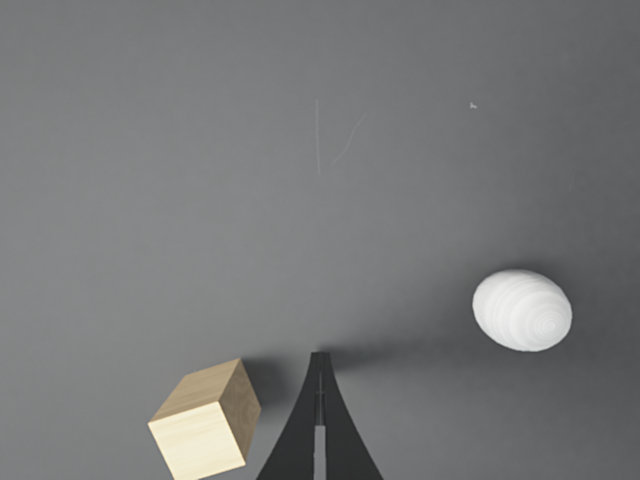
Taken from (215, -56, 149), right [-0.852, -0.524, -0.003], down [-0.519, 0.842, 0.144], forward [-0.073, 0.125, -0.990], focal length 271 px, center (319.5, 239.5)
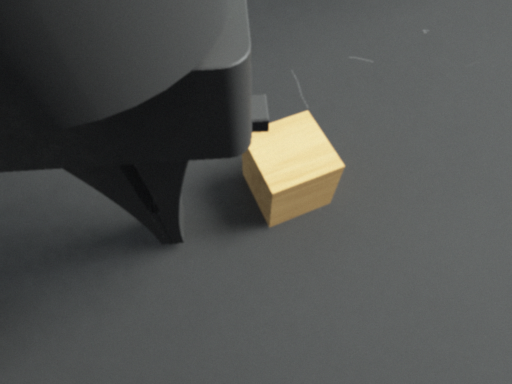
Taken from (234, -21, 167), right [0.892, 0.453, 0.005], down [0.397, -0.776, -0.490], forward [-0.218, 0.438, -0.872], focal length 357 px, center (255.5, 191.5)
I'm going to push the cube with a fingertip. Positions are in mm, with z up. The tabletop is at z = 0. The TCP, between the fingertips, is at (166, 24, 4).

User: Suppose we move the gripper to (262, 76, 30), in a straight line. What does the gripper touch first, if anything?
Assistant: The cube

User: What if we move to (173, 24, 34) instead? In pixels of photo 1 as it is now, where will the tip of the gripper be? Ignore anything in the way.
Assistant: (307, 396)

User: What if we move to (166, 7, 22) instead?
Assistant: (337, 359)
